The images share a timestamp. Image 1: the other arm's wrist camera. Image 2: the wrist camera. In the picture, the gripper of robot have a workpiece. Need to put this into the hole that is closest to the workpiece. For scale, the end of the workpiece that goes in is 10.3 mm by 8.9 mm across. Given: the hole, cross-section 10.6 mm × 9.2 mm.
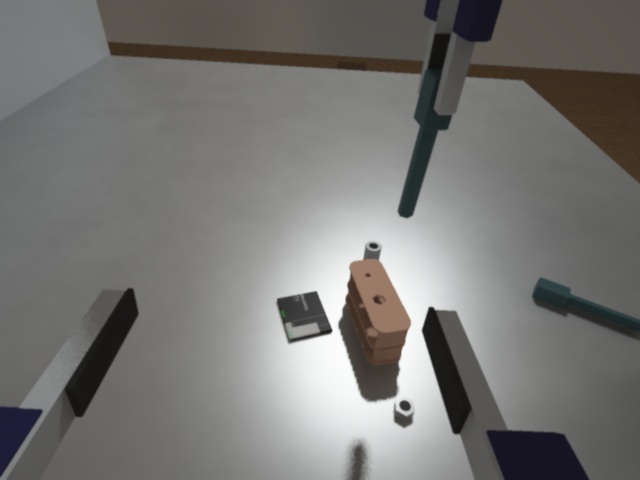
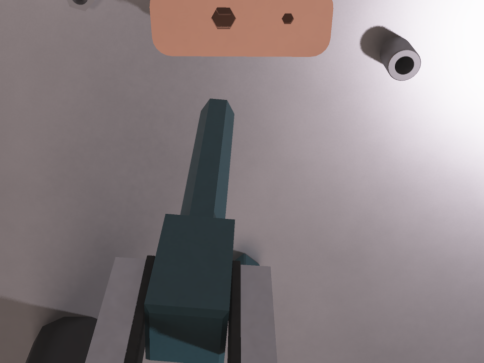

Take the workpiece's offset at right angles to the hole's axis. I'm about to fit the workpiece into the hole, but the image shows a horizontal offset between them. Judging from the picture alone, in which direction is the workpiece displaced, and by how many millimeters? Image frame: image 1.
Right, 5 mm.
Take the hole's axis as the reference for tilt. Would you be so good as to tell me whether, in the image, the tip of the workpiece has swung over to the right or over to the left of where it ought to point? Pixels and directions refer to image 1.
It has swung 2° over to the left.
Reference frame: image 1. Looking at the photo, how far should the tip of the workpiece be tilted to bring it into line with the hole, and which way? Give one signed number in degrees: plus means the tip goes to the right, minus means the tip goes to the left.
2°
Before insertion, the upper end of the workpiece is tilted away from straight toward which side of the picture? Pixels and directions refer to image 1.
Right
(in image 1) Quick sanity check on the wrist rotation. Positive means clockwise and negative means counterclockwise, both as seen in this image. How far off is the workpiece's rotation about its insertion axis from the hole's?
4°
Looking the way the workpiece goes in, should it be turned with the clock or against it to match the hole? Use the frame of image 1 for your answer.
Against it
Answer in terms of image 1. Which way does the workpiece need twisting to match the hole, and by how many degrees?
Counterclockwise, 4°
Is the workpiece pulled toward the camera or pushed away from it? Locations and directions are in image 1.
pushed
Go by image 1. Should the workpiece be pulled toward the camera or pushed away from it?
pulled
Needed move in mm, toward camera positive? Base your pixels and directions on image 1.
3 mm
